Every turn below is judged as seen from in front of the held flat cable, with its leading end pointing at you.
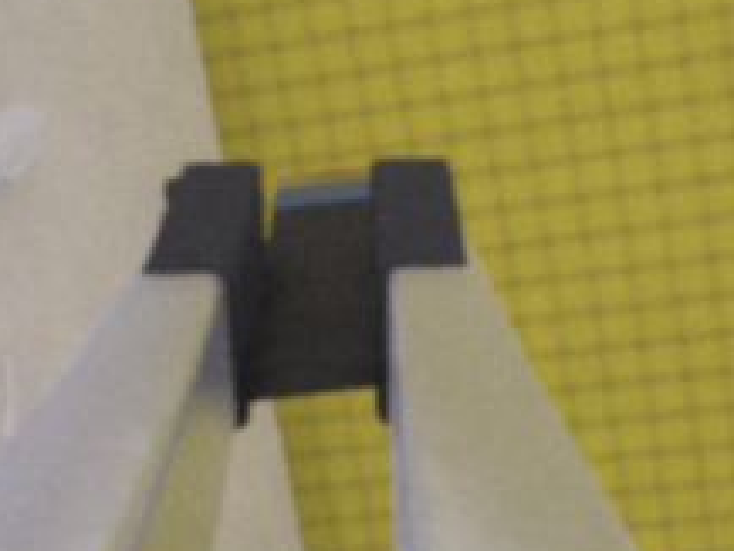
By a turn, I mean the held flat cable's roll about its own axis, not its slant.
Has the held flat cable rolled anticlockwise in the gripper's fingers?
no
